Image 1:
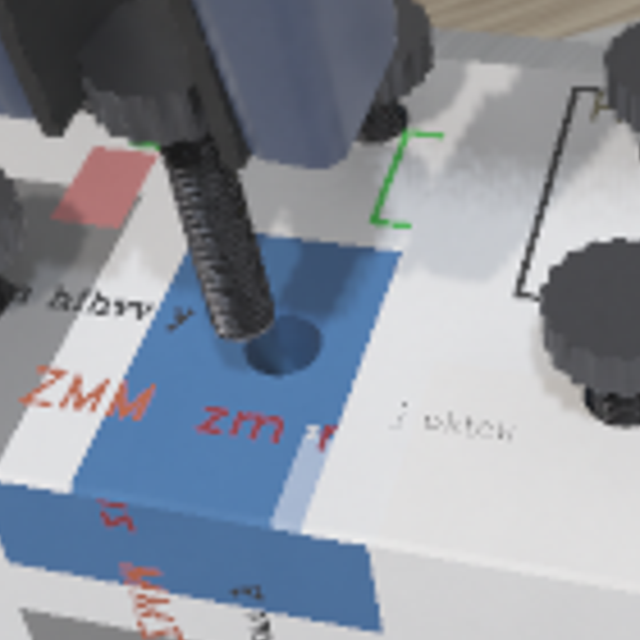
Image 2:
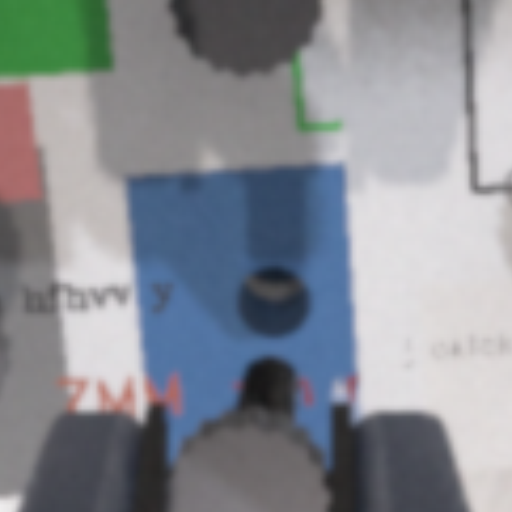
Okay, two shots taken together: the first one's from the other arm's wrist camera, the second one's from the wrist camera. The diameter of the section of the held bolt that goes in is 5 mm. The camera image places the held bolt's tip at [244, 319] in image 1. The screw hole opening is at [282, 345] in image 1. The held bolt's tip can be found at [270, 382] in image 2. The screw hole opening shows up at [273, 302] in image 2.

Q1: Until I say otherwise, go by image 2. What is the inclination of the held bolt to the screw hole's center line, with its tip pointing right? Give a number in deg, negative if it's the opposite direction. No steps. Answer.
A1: 3
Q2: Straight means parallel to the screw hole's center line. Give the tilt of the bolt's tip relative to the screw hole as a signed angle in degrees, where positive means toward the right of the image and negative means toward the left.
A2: +3°
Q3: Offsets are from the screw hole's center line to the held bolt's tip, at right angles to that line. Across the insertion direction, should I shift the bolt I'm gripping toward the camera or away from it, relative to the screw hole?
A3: I should shift it toward the camera.
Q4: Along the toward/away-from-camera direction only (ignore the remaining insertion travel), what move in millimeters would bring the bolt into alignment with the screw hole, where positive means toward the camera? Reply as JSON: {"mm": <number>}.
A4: {"mm": 4}
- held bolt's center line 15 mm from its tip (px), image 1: [202, 171]
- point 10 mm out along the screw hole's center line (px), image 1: [264, 257]
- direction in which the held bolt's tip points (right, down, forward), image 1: [0.14, 0.79, 0.60]
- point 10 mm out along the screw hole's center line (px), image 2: [272, 339]
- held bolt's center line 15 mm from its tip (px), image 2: [258, 447]
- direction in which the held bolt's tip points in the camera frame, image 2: [0.04, -0.37, 0.93]
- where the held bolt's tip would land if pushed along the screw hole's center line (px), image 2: [272, 352]
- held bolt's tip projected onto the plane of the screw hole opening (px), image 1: [259, 387]
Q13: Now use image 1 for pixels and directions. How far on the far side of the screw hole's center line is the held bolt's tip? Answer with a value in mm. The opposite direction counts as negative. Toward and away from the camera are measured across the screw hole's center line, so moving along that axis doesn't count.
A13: -4
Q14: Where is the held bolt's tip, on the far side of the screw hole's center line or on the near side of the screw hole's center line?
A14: near side
